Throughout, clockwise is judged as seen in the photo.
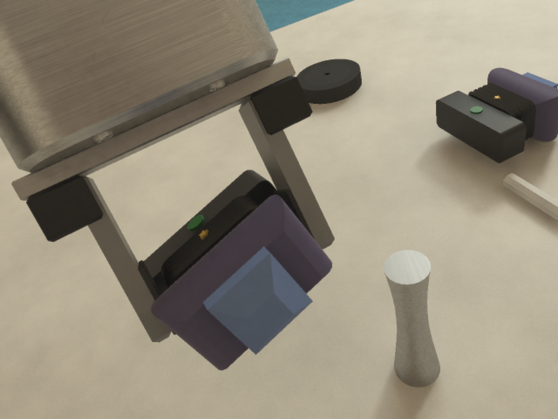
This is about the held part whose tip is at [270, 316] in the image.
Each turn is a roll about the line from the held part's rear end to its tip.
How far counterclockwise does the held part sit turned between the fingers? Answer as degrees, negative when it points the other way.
+16
